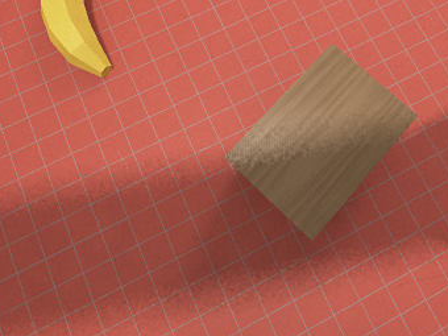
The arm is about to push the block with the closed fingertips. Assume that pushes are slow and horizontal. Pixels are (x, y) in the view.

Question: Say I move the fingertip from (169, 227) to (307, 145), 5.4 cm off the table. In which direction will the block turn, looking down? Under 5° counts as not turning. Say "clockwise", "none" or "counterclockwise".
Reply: none
